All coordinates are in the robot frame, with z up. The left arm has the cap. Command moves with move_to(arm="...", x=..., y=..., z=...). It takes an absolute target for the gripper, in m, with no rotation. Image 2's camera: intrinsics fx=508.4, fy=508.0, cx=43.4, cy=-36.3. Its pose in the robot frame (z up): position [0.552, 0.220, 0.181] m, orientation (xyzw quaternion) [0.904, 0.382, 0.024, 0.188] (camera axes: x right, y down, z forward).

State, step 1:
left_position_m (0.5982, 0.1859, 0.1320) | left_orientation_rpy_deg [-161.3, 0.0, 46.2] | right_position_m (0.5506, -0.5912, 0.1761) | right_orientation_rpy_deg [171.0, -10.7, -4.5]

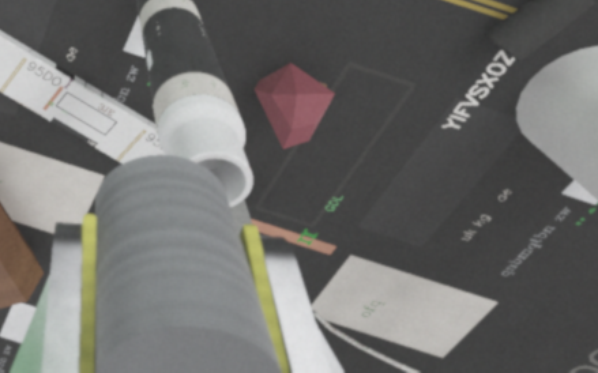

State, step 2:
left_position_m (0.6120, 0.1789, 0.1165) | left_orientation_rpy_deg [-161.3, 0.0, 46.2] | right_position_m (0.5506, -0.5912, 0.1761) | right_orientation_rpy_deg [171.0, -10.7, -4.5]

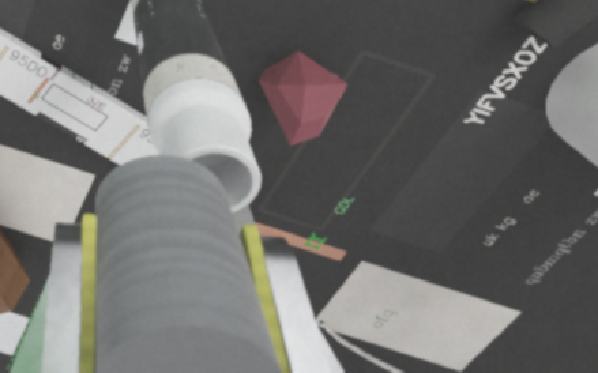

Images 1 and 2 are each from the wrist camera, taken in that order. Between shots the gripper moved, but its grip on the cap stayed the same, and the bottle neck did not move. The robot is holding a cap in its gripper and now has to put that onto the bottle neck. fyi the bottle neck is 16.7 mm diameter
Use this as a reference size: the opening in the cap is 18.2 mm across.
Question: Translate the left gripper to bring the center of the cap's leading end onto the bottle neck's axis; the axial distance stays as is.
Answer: move_to(arm="left", x=0.6195, y=0.1863, z=0.1165)
